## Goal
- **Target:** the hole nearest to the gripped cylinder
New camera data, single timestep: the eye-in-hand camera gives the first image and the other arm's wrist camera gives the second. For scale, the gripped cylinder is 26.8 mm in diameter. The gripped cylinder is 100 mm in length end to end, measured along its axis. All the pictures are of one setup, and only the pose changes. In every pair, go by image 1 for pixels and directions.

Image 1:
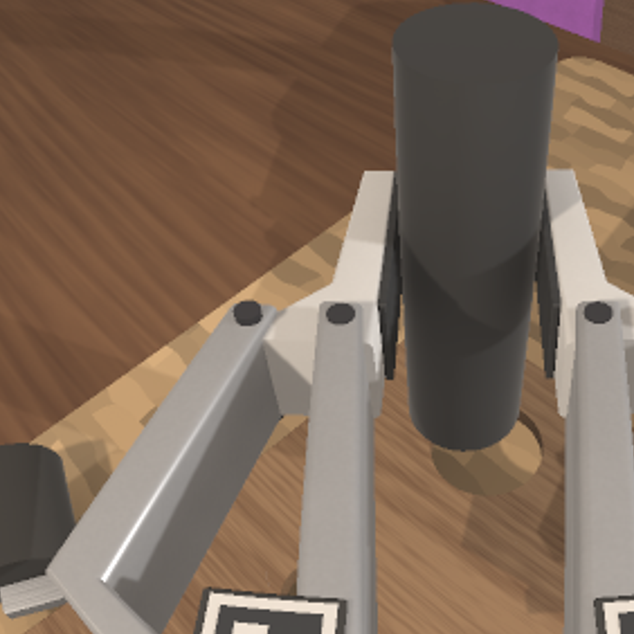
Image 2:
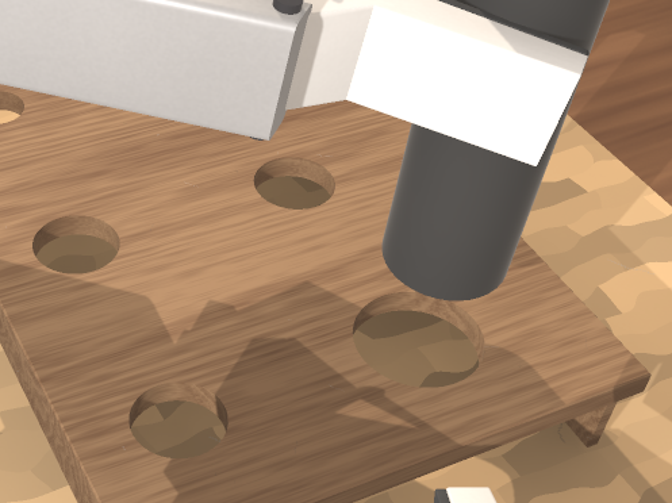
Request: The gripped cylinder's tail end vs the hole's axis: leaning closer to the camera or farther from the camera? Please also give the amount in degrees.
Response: Farther, 2°

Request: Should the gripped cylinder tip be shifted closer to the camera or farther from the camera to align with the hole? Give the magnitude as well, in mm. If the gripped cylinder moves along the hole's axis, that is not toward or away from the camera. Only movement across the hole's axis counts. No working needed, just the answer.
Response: Closer, 0.3 mm

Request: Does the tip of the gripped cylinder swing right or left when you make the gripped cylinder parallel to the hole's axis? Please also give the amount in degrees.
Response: Right, 1°
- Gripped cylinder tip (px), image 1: (464, 405)
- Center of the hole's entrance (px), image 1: (486, 446)

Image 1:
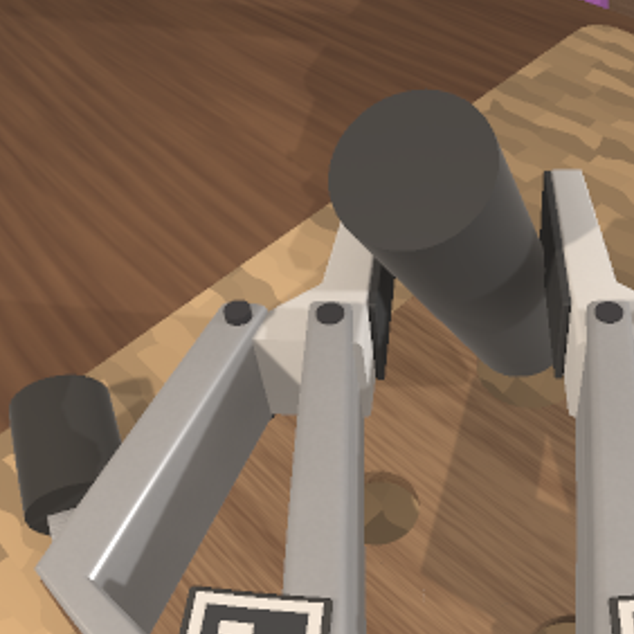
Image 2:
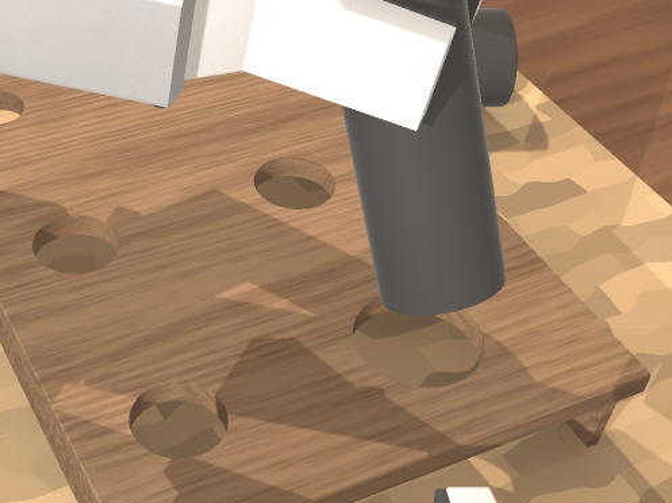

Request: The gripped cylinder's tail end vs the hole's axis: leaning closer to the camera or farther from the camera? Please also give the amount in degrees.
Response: Closer, 25°

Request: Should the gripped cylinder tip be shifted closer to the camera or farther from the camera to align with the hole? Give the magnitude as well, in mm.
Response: Closer, 1.5 mm

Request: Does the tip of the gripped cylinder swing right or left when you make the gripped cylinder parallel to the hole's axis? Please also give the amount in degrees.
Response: Left, 10°
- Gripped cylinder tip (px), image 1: (520, 327)
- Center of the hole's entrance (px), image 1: (530, 363)

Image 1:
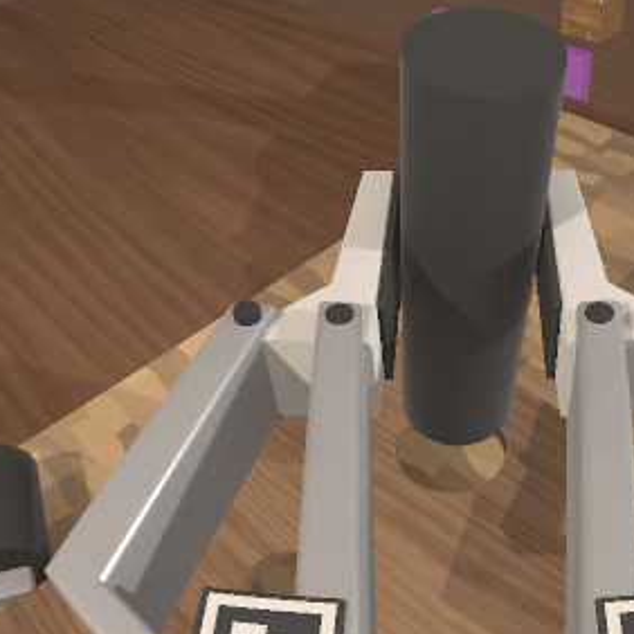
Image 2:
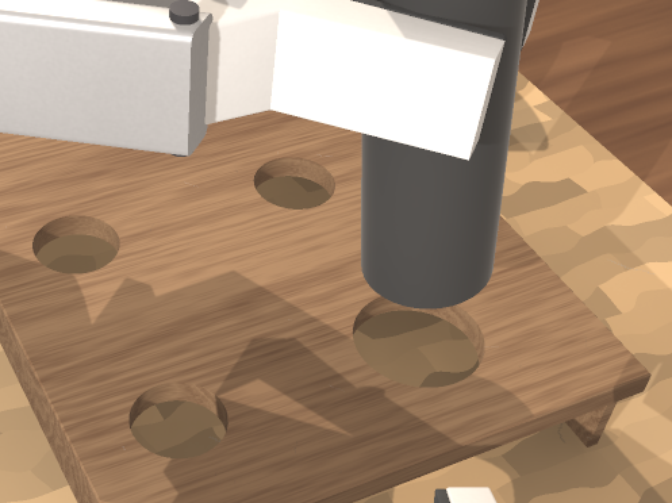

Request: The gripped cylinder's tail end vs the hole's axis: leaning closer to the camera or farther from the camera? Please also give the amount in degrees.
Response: Closer, 7°

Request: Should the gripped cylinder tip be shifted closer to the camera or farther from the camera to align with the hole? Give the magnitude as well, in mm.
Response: Farther, 2.1 mm

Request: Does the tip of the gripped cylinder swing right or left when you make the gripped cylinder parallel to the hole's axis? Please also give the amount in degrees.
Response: Right, 3°
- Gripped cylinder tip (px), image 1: (456, 398)
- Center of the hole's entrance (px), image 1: (450, 448)

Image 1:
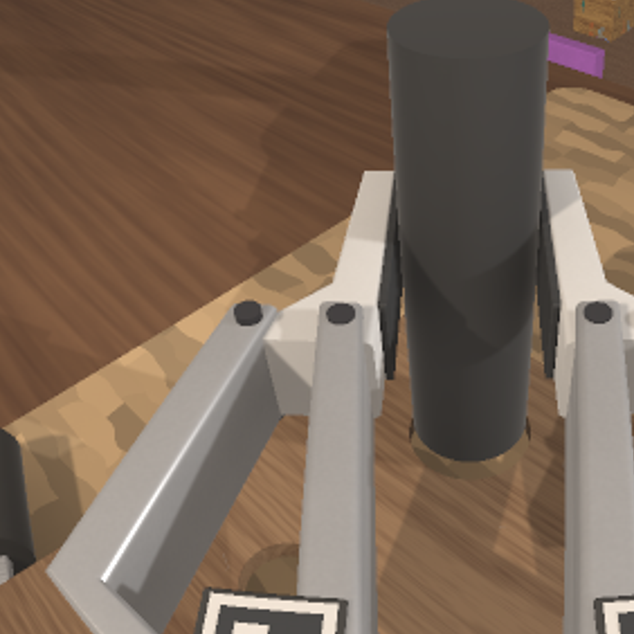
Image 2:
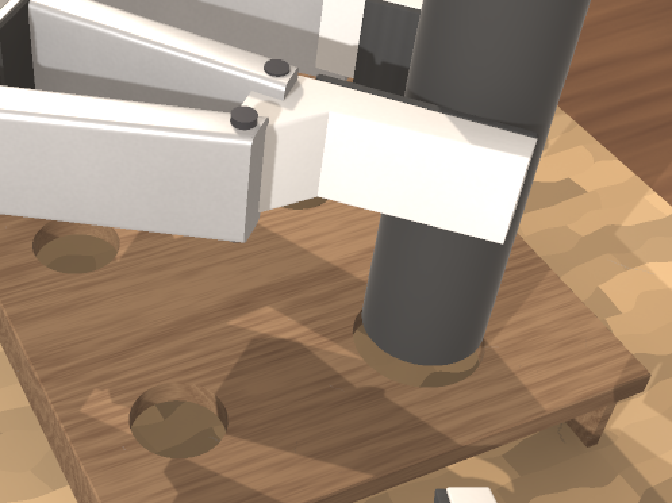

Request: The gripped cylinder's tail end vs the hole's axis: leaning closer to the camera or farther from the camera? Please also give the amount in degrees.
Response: 0°

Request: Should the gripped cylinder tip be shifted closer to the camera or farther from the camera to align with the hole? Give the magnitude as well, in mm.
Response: 0.0 mm

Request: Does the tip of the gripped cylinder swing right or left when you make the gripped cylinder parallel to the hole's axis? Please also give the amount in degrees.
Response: 0°
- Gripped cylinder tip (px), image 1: (469, 417)
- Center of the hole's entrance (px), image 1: (469, 430)
